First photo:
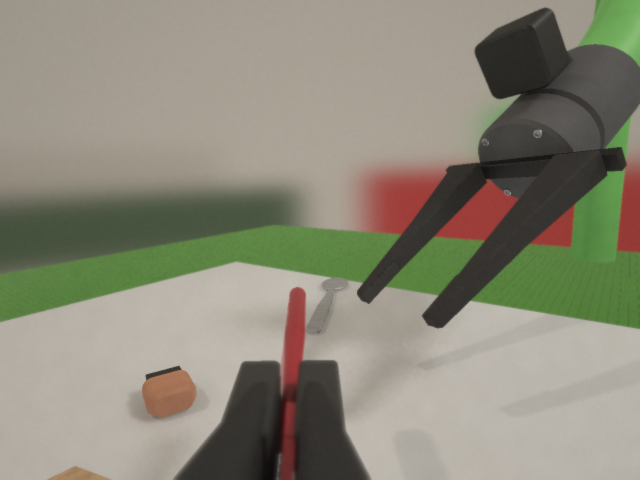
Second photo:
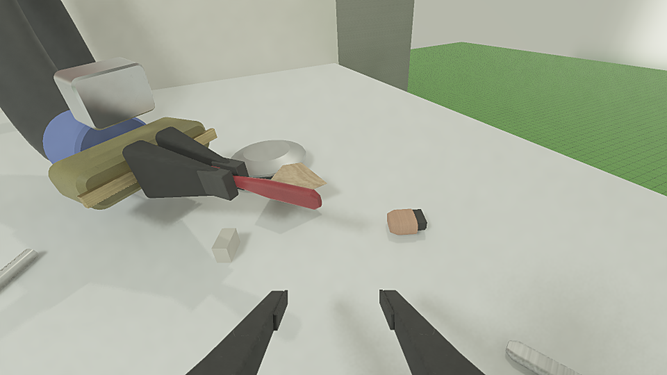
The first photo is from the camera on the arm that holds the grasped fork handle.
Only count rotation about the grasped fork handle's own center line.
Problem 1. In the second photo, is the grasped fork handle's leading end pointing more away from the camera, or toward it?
toward
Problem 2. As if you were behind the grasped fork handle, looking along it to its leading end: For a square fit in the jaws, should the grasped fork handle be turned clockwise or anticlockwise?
anticlockwise
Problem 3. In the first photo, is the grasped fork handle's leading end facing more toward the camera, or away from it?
away
